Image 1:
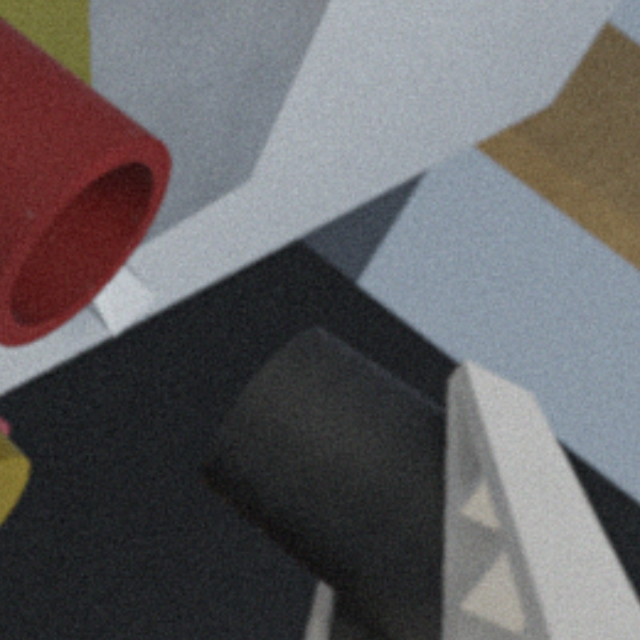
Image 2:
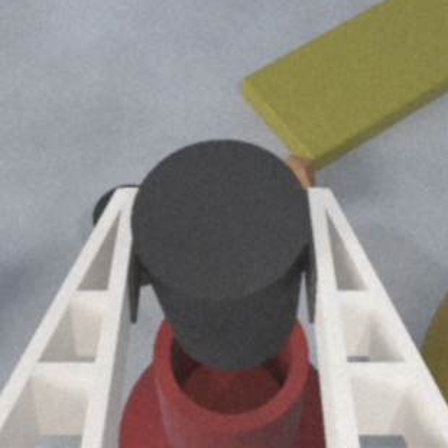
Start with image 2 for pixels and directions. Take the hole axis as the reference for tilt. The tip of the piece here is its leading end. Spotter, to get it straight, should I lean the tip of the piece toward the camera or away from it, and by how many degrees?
Toward the camera, 2°

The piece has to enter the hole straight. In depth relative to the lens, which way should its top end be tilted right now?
Away from the lens

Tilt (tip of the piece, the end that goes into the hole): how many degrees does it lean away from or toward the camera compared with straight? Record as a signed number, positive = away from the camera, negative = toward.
2°

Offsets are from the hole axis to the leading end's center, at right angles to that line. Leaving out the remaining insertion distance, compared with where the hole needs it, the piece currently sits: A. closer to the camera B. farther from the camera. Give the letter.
A

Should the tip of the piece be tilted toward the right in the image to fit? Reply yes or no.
no

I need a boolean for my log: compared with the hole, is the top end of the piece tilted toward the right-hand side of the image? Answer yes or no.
no

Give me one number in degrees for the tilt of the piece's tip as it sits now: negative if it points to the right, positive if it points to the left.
-3°
